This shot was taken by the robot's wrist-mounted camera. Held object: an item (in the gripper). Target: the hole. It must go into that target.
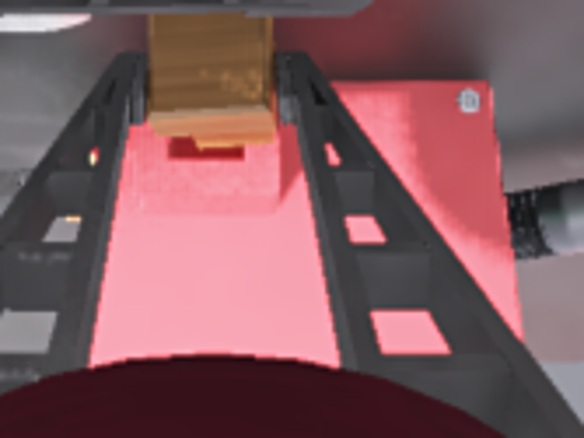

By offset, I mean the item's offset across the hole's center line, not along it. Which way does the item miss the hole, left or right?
right

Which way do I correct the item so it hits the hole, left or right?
left

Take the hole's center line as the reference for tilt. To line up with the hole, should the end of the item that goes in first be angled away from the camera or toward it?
away

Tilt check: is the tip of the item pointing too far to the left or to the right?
right

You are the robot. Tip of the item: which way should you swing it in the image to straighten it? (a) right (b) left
b

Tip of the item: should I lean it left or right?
Left.
